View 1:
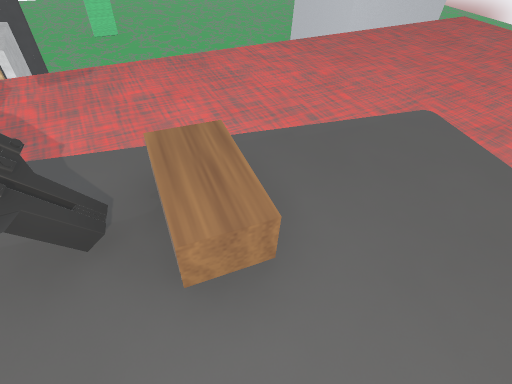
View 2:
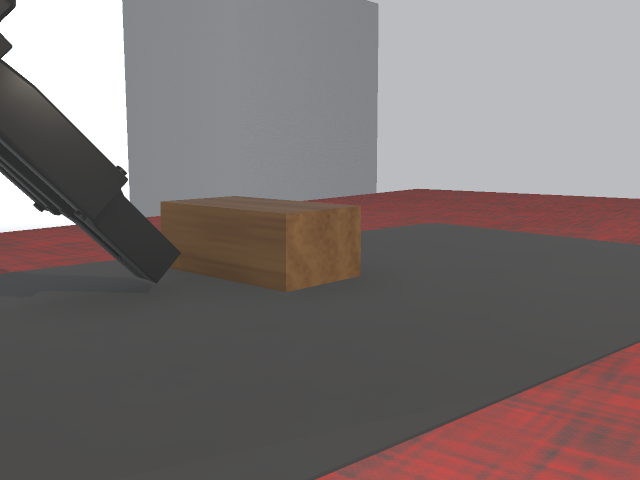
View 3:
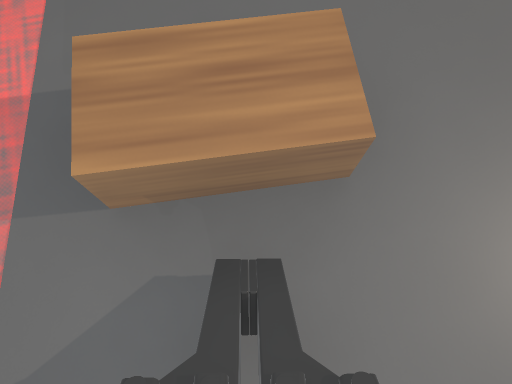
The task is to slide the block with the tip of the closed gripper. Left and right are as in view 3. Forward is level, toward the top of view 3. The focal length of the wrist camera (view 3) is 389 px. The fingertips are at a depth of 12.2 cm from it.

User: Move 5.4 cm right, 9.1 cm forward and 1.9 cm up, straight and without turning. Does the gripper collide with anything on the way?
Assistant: Yes

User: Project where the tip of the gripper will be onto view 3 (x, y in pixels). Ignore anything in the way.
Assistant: [406, 7]

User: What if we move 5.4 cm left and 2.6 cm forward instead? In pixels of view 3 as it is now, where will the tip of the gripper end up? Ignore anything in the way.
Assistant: [86, 200]

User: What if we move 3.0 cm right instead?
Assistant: [344, 280]
